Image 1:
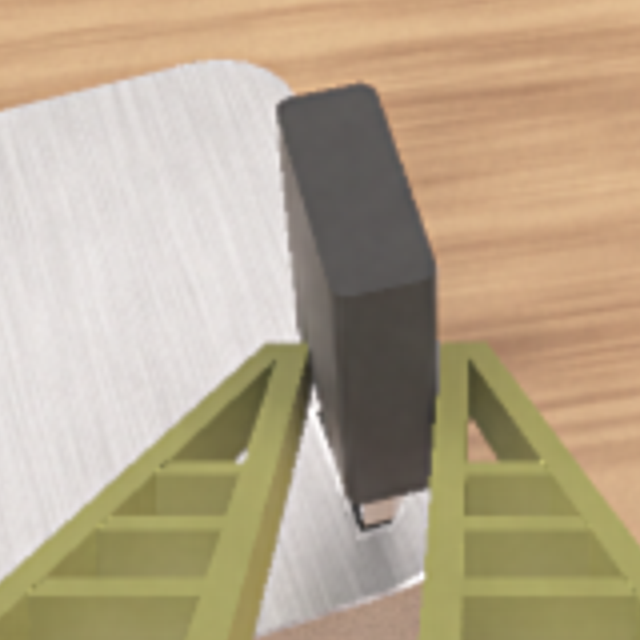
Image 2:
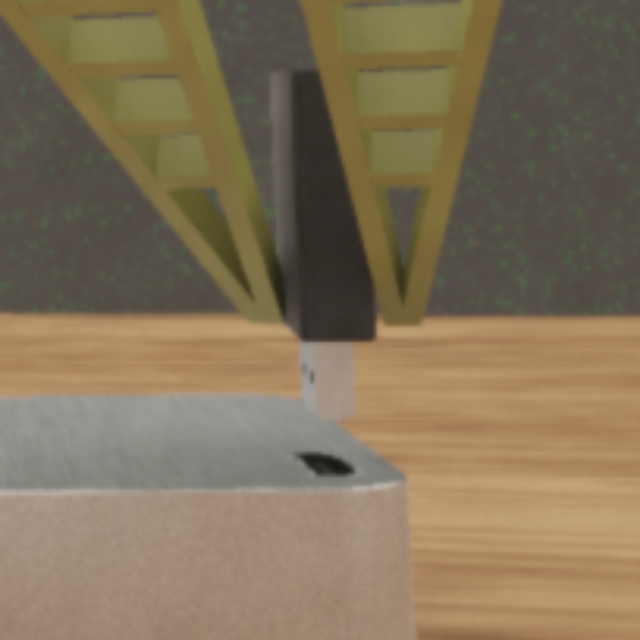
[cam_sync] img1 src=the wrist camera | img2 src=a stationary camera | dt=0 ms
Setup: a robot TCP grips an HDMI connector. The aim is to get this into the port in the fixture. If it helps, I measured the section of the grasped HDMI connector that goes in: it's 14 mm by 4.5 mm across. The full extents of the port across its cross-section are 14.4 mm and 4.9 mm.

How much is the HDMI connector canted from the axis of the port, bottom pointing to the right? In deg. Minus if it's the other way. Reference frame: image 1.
-0.3

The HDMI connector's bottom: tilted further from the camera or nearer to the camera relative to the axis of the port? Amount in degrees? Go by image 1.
further, 0.6 degrees

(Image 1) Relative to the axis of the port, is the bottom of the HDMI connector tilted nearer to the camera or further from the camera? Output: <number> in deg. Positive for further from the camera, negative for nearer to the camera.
0.6

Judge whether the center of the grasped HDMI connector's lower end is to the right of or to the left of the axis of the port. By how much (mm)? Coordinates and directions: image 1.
right, 0.8 mm

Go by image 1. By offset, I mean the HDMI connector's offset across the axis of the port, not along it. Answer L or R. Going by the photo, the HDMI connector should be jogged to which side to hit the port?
L

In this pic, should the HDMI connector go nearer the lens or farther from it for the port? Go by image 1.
Farther

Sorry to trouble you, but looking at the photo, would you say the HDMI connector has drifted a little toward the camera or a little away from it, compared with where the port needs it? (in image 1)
toward

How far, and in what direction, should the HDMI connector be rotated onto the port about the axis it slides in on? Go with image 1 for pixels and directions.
3.8 degrees counterclockwise

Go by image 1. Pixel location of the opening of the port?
[362, 463]

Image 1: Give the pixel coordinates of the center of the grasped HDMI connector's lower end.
[369, 456]

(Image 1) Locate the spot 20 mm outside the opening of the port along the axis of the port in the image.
[353, 341]

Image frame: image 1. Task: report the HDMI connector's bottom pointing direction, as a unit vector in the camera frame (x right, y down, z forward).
[-0.01, 0.63, 0.78]

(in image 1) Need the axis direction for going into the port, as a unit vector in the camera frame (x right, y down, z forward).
[-0.01, 0.63, 0.77]

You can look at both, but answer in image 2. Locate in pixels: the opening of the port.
[326, 464]

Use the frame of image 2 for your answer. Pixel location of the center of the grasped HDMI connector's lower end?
[329, 409]

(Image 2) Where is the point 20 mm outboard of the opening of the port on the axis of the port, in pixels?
[319, 292]

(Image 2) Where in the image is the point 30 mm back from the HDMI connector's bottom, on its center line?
[319, 150]

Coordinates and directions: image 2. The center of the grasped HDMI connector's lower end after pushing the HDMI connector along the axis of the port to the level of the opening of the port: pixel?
[332, 470]

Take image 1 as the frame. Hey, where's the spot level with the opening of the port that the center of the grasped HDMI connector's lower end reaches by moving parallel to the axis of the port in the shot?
[372, 496]
